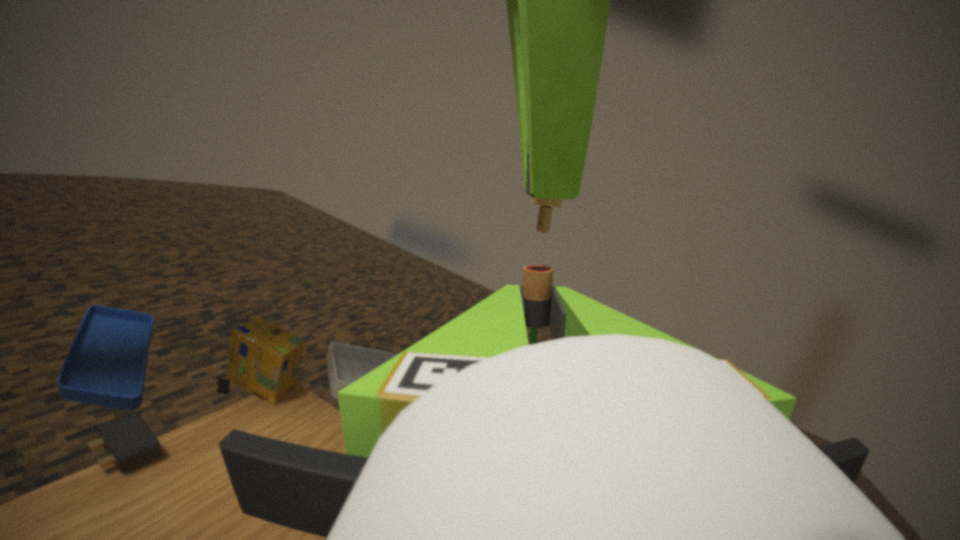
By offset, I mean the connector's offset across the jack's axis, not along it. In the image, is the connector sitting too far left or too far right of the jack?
Right
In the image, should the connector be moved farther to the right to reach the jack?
No
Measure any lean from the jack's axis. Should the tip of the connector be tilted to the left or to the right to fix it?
The tip should be tilted to the right.
